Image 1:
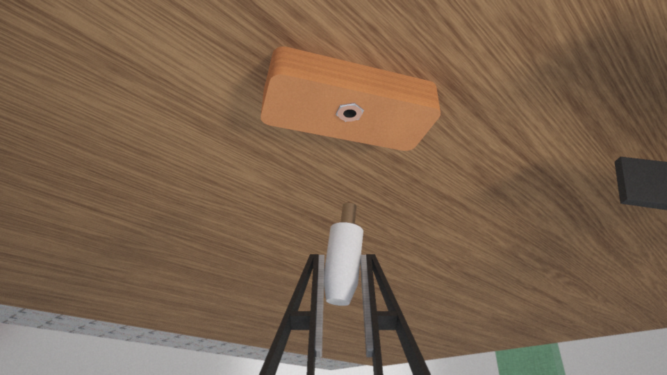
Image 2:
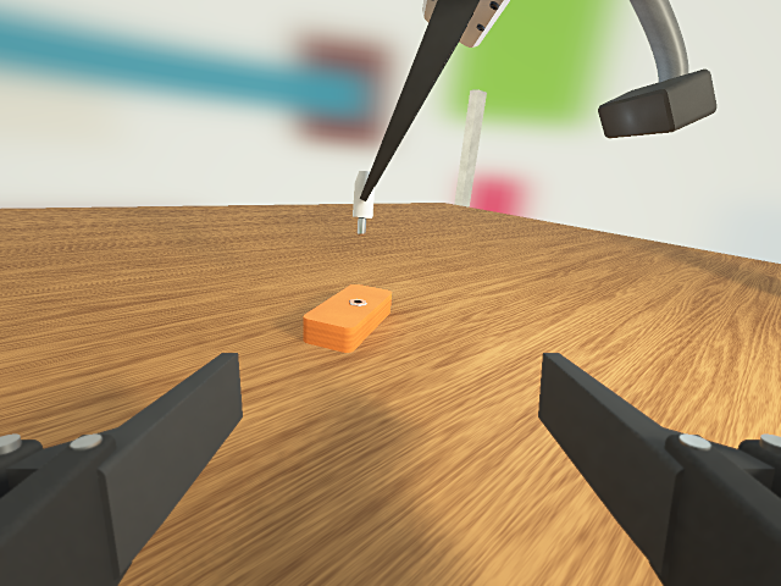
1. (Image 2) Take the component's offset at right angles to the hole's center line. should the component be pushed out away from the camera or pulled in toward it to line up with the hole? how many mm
pulled in toward the camera, 0.8 mm

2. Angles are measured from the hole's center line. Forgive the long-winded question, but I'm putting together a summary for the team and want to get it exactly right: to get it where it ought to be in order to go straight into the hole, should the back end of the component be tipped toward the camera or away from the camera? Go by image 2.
Toward

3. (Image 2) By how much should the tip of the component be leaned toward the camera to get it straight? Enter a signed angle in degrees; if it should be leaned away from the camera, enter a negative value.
-7°

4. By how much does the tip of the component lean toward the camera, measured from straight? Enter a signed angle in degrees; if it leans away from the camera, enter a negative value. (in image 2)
7°
